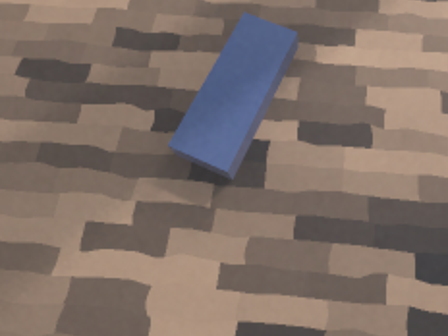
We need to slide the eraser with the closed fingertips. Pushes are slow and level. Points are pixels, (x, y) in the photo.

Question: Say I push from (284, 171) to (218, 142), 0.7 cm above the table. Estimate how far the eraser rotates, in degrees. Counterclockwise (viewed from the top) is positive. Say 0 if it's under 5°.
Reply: -23
